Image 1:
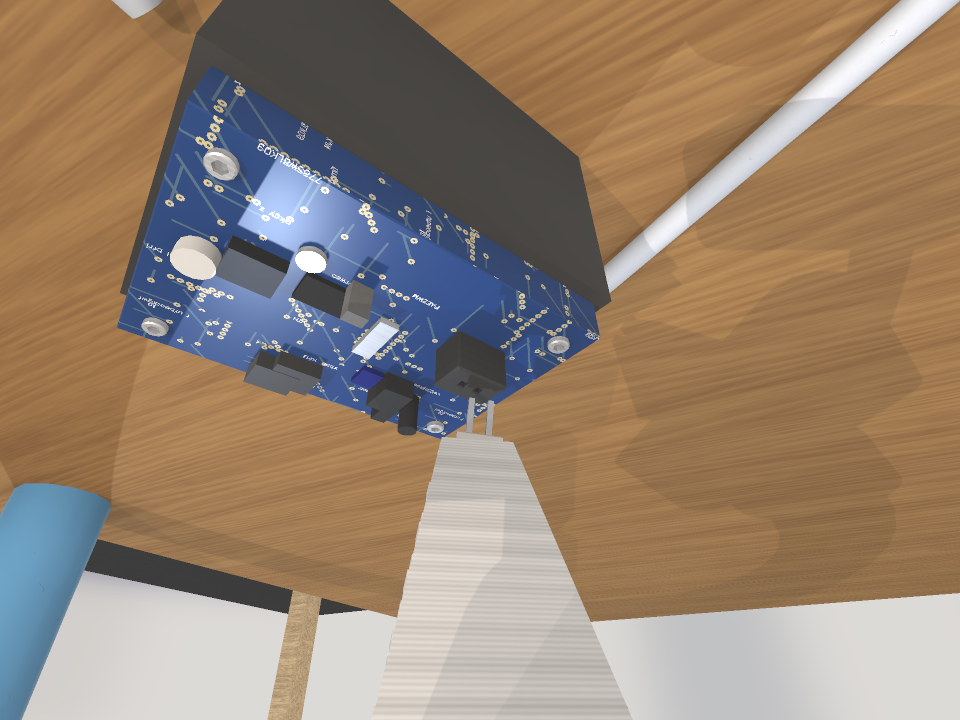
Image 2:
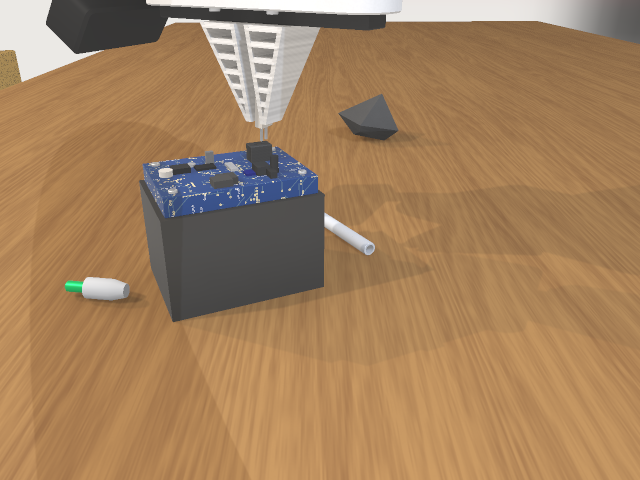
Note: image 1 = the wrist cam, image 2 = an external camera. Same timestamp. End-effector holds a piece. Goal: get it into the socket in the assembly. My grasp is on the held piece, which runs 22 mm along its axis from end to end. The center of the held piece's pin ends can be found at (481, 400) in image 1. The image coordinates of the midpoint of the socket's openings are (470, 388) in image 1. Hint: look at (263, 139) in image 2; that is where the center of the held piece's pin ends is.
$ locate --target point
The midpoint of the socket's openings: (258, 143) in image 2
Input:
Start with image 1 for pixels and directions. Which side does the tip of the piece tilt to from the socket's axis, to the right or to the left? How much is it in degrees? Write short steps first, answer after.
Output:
Tip at (481, 400)
10 mm back along its center line: (476, 453)
If it were straight, that would be at (482, 450)
The difference has a component of 5.3 px to the left
At about 5.85 px/mm, that's 5.3 / 5.85 = 0.9 mm
Its rear end leans asin(0.9 / 10) = 5° that way, so its tip points to the right
So: Right, 5°
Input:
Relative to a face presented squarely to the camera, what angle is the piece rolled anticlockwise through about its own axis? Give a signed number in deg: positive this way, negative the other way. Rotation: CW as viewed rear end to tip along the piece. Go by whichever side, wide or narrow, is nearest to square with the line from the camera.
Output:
-8
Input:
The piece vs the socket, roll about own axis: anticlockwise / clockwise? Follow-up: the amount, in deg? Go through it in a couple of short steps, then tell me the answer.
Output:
Across its tip, its midline runs from (469, 398) to (493, 402)
Matched to the socket, that would run from (471, 396) to (491, 404)
So it's rolled about 29° anticlockwise
So: Anticlockwise, 29°
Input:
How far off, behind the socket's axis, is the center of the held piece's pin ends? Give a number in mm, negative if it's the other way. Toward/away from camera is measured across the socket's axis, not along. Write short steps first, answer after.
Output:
Image 1: tip at (481, 400), socket at (470, 388)
Image 2: tip at (263, 139), socket at (258, 143)
Let g be the gap along the axis, d the offset away from image 1's camera, and s the offset to the right in image 1
s ≈ 1.9 mm
In image 1 it looks 2.2 mm out along the axis: 0.84 g + 0.54 d - 0.01 s = 2.2
In image 2 it looks 2.4 mm across the axis (right is positive): 0.84 d + 0.54 s = 2.4
Solving: g = 1.6 mm, d = 1.6 mm
So: 1.6
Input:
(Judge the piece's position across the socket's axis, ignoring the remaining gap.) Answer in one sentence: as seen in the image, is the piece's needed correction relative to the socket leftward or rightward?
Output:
Its needed correction is leftward.
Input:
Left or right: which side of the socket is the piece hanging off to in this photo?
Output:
right
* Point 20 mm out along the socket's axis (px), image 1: (470, 495)
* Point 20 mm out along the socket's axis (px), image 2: (257, 103)
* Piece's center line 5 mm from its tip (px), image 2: (263, 130)
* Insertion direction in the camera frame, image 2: [0.00, 0.91, 0.42]
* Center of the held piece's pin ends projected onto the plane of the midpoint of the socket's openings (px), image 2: (263, 143)
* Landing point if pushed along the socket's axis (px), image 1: (481, 392)
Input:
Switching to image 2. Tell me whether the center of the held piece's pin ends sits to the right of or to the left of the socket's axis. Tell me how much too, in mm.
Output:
Right, 2.4 mm
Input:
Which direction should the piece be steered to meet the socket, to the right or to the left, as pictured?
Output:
It should be steered to the left.
